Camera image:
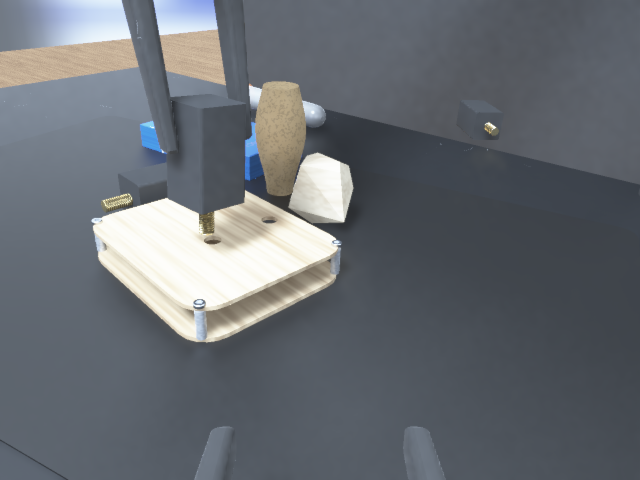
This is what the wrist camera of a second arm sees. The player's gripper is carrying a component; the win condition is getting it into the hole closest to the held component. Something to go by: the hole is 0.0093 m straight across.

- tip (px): (206, 232)
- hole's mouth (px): (212, 240)
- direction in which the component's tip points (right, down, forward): [-0.08, 0.91, 0.41]
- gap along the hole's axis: 10.3 mm
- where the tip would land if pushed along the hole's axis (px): (207, 250)

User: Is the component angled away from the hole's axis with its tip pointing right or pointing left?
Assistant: left

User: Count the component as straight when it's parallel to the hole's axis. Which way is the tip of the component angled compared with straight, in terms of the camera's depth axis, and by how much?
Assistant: Toward the camera, 4°

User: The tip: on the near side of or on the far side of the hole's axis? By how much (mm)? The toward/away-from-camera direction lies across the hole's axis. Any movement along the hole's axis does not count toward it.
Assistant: 10.4 mm to the near side

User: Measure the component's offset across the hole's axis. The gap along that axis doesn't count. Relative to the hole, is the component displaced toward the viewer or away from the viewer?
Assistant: Toward the viewer
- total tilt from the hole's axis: 5 degrees
